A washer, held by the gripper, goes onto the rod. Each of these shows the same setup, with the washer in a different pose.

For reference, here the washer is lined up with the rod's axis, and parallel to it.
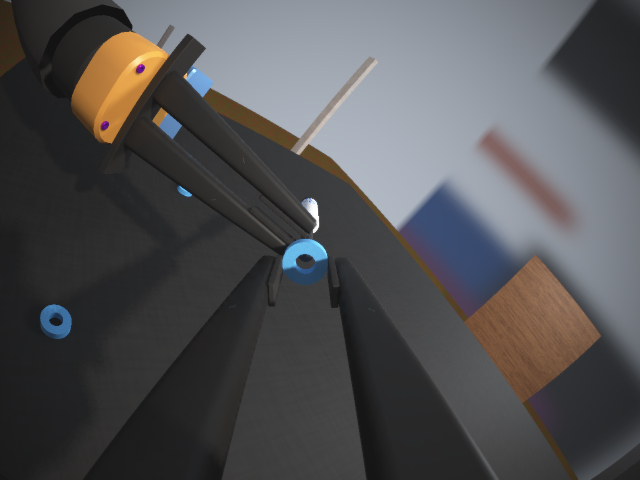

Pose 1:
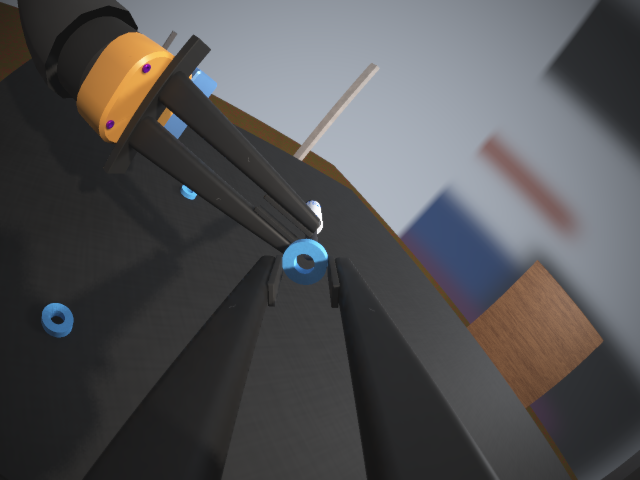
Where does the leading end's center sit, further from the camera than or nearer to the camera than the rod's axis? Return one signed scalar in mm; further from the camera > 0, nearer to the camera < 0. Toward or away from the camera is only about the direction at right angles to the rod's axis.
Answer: 0.9
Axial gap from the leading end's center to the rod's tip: 6.3 mm
